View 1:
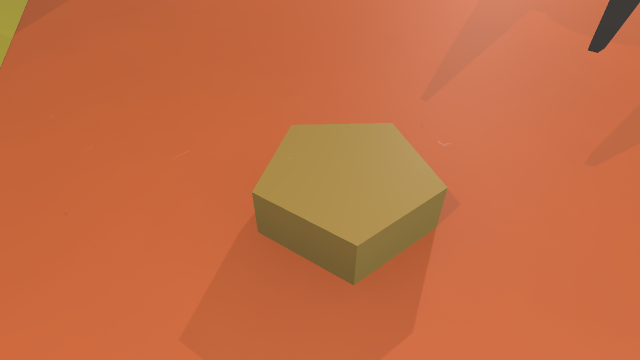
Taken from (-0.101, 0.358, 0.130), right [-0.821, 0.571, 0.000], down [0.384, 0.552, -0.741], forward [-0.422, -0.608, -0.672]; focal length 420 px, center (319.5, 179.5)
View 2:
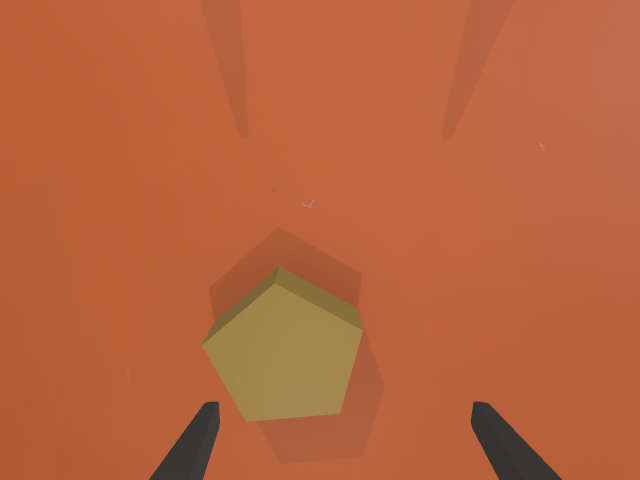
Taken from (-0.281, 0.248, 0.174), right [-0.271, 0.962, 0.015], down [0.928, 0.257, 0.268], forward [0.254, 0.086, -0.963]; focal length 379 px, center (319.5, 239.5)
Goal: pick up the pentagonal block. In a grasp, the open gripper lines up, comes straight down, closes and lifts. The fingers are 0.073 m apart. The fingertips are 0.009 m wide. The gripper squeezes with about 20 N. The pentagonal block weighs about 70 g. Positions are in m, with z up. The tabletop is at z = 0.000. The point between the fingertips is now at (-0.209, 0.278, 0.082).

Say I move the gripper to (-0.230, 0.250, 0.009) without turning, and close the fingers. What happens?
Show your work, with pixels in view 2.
Open fingertips: (206, 247) and (368, 248)
Their height above the table: 0.009 m
Way in: clear.
Between the pads: nothing. They close 0.008 m to the side of it.
Answer: The fingers miss it, and close on air.
